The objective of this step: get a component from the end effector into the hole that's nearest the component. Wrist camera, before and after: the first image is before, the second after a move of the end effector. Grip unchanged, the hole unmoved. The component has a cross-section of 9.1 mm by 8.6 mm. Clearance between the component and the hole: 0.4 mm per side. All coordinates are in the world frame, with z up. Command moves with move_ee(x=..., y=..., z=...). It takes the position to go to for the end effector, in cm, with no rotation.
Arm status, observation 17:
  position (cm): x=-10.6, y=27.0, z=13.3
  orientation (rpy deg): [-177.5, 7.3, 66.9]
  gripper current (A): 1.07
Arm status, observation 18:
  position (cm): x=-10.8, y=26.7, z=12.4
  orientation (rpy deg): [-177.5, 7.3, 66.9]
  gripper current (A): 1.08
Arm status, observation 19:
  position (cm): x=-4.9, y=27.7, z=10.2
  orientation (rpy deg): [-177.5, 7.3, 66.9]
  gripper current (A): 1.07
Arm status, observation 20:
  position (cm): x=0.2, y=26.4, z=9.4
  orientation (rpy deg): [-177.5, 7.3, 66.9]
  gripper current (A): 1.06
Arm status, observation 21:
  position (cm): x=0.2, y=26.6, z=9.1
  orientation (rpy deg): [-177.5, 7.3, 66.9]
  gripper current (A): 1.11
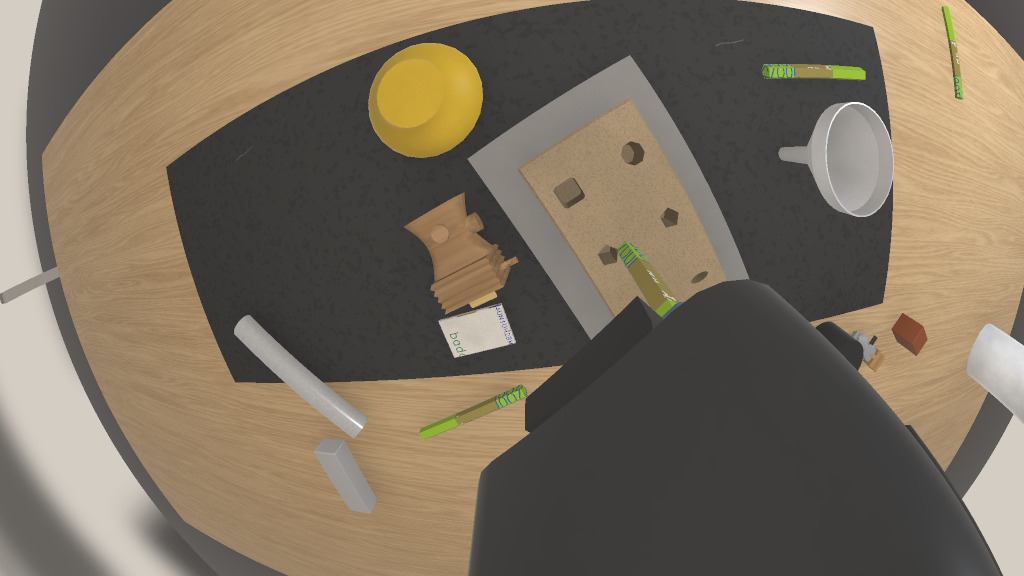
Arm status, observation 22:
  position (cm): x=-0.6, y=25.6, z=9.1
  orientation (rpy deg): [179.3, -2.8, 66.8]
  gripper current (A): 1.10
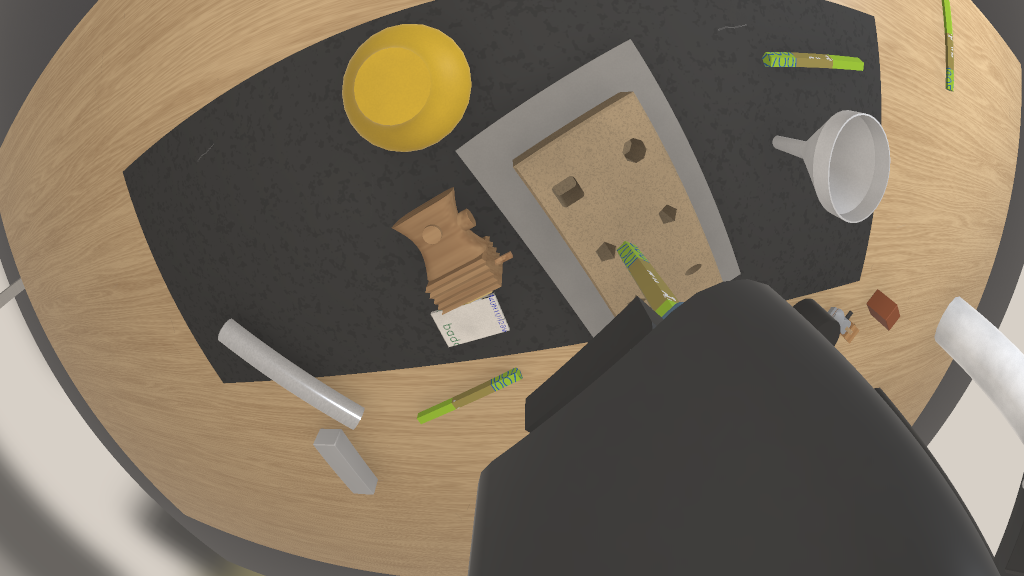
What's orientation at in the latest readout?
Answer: [179.3, -2.8, 66.8]
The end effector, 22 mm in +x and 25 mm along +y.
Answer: move_ee(x=1.6, y=28.1, z=9.1)
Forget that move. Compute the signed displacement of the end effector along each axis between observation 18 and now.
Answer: x=10.2, y=-1.1, z=-3.3
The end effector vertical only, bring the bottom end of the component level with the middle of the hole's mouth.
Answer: move_ee(x=-0.6, y=25.6, z=8.1)
